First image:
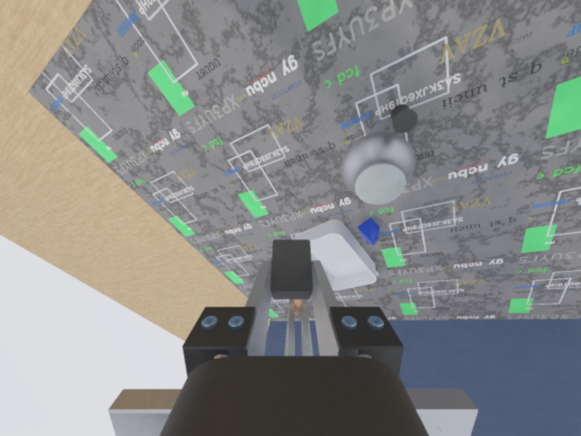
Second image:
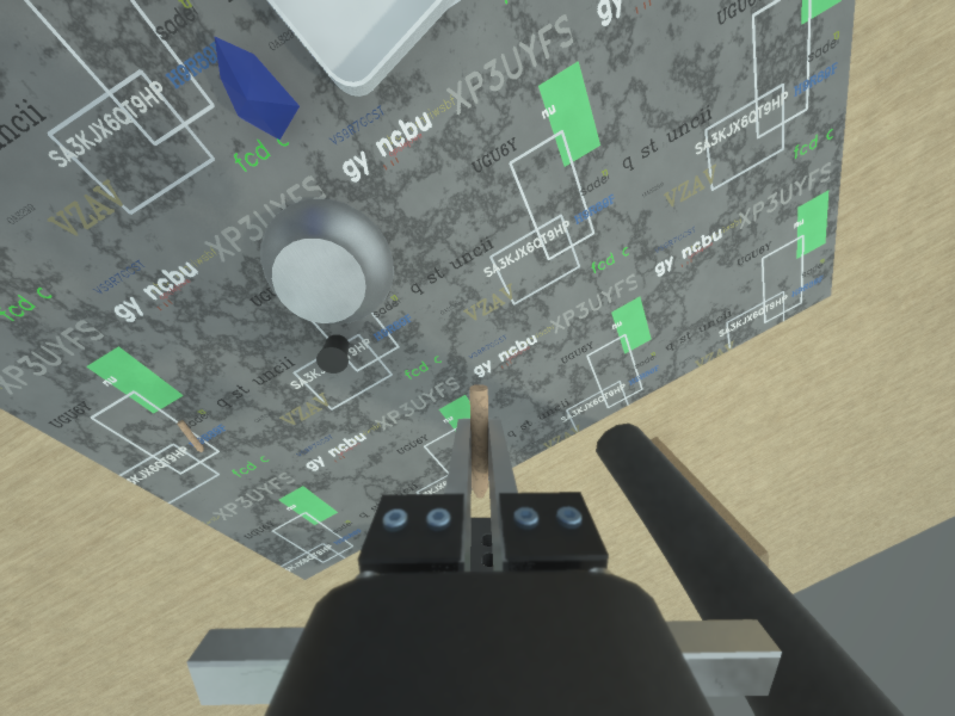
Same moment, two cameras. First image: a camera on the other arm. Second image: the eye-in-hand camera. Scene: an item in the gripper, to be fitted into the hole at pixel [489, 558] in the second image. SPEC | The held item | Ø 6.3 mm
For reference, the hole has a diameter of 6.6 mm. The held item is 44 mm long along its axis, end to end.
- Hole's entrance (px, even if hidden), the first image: (294, 287)
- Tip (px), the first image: (298, 298)
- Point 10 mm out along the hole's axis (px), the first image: (294, 291)
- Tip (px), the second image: (480, 495)
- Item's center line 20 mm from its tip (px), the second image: (479, 449)
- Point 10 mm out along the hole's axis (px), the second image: (489, 538)
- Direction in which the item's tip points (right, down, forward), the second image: [0.01, 0.96, 0.29]
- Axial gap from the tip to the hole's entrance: 29.8 mm
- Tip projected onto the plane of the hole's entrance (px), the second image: (480, 557)
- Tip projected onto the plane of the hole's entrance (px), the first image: (300, 286)
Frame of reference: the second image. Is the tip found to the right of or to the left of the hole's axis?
Left
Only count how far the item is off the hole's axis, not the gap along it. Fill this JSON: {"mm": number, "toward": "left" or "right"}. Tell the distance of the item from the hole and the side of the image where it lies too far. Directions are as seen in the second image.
{"mm": 3.6, "toward": "left"}
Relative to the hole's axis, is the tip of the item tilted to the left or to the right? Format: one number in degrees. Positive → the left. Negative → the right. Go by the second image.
0
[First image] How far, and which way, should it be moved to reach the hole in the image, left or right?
3.4 mm left
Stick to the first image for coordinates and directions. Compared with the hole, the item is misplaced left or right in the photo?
Right
